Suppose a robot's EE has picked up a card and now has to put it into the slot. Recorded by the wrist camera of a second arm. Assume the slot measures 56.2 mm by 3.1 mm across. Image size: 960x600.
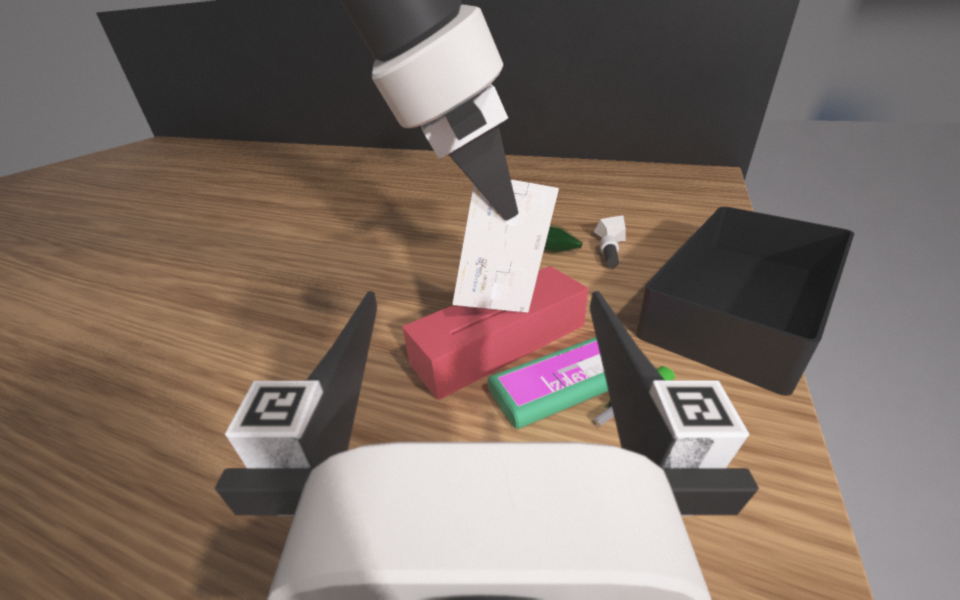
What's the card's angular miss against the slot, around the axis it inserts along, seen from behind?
23 degrees clockwise

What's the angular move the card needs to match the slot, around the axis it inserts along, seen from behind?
23 degrees counterclockwise

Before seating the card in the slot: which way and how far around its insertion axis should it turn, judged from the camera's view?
counterclockwise 23°

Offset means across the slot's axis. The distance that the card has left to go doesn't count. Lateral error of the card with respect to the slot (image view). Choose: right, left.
Right

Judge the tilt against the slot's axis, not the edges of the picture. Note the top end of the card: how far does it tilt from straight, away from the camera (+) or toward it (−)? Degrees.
14°

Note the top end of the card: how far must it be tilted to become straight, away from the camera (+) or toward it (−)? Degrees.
-14°

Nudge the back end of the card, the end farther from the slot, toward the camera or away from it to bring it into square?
Toward the camera

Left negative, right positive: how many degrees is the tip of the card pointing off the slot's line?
-14°

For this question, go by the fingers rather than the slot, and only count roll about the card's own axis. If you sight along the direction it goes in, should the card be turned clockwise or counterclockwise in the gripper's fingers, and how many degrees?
Counterclockwise, 2 degrees

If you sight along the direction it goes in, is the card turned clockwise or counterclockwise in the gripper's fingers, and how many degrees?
Clockwise, 2 degrees

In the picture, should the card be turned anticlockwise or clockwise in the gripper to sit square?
anticlockwise
